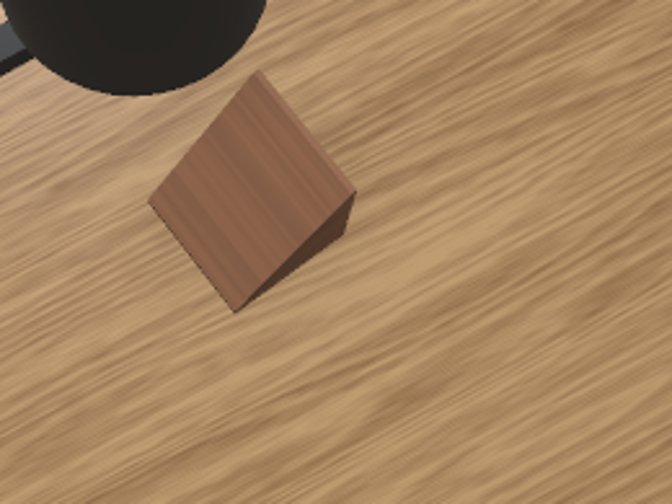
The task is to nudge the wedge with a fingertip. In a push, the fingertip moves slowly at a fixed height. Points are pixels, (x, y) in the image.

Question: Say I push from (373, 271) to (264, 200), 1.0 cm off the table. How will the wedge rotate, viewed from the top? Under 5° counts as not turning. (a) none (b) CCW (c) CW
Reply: a
